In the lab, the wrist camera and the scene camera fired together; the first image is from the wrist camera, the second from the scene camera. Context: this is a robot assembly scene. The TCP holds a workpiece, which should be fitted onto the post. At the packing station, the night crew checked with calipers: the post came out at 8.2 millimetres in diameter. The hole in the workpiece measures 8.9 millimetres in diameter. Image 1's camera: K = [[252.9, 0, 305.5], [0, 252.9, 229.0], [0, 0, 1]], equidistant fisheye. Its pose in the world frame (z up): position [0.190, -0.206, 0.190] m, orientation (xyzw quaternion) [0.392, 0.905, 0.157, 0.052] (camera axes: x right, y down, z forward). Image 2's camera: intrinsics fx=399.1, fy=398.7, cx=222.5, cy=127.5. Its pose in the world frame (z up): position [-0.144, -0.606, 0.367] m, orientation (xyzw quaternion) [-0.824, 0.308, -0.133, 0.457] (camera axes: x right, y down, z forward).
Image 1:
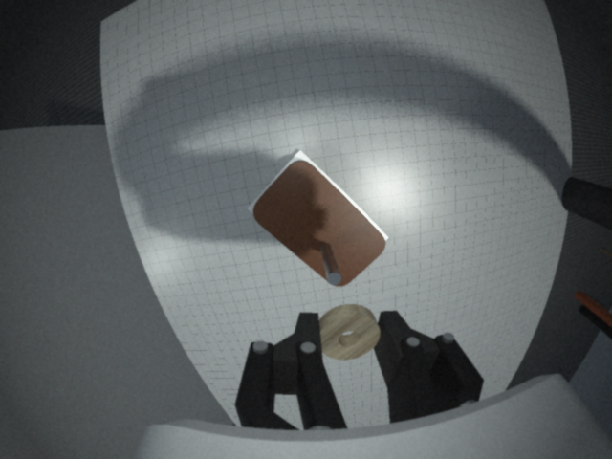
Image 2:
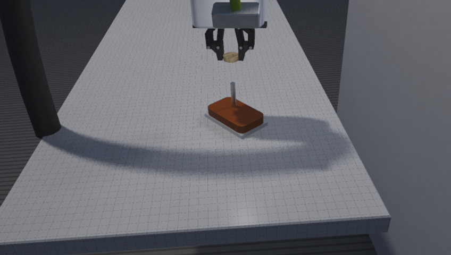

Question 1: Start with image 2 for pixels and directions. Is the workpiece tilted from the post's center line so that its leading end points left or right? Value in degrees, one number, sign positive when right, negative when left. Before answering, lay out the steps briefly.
Leading end at (231, 59)
10 mm back along its center line: (231, 53)
If it were straight, that would be at (231, 53)
The difference has a component of 0.0 px right
At about 0.63 px/mm, that's 0.0 / 0.63 = 0.0 mm
Its rear end leans asin(0.0 / 10) = 0° that way
So: 0
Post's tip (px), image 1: (334, 278)
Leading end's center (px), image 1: (346, 327)
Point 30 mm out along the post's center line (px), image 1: (342, 310)
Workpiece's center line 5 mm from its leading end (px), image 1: (348, 335)
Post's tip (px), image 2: (232, 83)
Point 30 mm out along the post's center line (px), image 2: (231, 66)
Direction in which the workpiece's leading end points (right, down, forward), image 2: [0.06, 0.83, 0.55]
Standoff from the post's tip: 42.2 mm
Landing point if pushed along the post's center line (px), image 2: (232, 82)
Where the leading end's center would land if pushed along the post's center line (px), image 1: (334, 279)
